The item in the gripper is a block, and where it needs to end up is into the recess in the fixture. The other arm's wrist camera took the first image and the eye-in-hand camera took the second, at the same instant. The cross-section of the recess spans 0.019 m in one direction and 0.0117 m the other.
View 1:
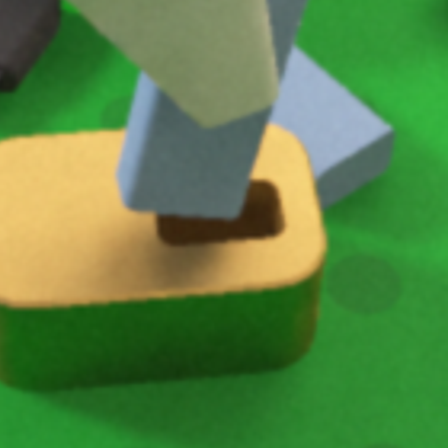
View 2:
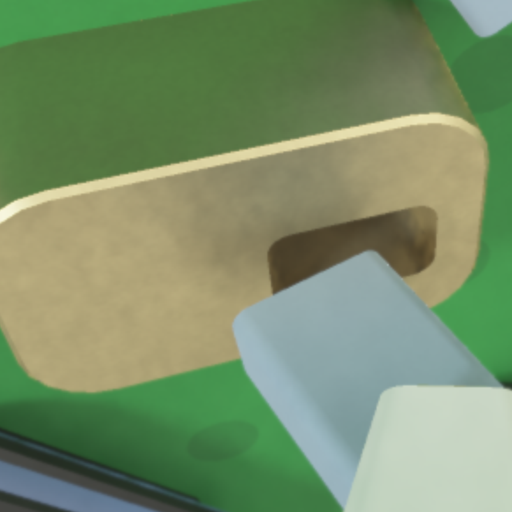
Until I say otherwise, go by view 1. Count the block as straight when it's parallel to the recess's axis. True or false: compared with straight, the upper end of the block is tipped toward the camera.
False
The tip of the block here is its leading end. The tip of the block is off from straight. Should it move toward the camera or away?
away
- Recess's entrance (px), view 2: (354,256)
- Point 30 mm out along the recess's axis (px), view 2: (443,490)
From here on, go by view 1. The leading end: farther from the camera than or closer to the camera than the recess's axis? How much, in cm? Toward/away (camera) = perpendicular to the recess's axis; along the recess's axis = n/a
0.16 cm closer
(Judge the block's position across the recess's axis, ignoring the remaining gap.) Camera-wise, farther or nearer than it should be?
Nearer
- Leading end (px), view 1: (177,193)
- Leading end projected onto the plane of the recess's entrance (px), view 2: (299,273)
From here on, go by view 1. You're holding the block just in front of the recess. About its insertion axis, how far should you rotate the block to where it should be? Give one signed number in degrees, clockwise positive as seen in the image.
+2°
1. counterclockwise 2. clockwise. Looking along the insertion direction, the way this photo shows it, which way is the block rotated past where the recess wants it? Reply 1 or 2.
1
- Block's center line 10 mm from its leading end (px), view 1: (193,137)
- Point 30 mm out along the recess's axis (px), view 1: (224,65)
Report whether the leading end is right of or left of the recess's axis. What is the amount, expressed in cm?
0.61 cm left
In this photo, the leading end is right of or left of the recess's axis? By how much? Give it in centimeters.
0.61 cm left
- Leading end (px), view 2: (313,313)
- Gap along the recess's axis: 0.58 cm
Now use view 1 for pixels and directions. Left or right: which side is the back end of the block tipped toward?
Right
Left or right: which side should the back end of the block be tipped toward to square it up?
Left
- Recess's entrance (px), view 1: (218,212)
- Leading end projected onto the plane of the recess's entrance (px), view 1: (177,219)
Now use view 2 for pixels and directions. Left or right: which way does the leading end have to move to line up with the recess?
Right
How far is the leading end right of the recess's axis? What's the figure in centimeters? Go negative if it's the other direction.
-0.63
